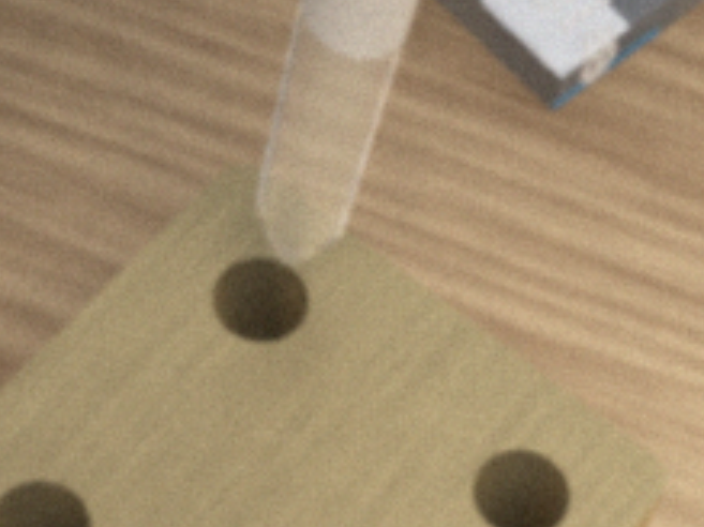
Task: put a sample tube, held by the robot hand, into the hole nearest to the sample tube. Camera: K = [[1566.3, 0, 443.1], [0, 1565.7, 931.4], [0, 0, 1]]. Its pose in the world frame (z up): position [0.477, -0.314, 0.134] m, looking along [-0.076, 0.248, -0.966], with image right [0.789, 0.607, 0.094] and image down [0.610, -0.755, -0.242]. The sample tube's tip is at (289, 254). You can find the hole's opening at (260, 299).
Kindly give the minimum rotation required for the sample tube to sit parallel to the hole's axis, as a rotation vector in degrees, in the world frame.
[1, -10, 0]
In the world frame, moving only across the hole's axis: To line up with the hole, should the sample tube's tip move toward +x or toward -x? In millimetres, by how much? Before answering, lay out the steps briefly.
Move to the right ≈ -2.9 mm, along [0.77, 0.64, 0.00]
Move further from the camera ≈ -2.5 mm, along [-0.64, 0.77, 0.00]
x: -2.9 × 0.77 + -2.5 × -0.64 = -0.6 mm
=> -x, 0.6 mm
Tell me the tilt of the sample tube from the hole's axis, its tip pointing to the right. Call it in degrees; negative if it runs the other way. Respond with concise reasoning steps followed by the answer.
Tip at (289, 254)
30 mm back along its center line: (346, 43)
If it were straight, that would be at (288, 2)
The difference has a component of 56.6 px to the right
At about 12.78 px/mm, that's 56.6 / 12.78 = 4.4 mm
Its top leans asin(4.4 / 30) = 8° that way, so its tip points to the left
=> -8
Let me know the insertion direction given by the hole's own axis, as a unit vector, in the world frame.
[0.00, 0.00, -1.00]
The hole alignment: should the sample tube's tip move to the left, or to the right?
Left
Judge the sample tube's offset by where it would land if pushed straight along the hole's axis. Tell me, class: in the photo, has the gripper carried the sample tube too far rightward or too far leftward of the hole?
It has carried it too far rightward.
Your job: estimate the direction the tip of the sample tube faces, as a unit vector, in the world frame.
[-0.18, -0.01, -0.98]
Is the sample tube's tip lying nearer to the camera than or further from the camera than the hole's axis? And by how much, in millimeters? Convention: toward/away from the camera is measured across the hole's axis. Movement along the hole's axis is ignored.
Further, 2.5 mm
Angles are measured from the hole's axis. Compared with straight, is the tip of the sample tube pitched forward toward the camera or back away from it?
The tip is pitched back away from the camera.
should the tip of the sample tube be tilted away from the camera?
no
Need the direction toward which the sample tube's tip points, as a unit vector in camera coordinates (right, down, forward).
[-0.24, 0.14, 0.96]
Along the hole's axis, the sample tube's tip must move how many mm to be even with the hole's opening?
3.6 mm
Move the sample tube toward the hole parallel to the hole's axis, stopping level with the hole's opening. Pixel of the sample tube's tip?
(289, 278)
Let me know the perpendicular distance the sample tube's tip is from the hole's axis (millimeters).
3.8 mm
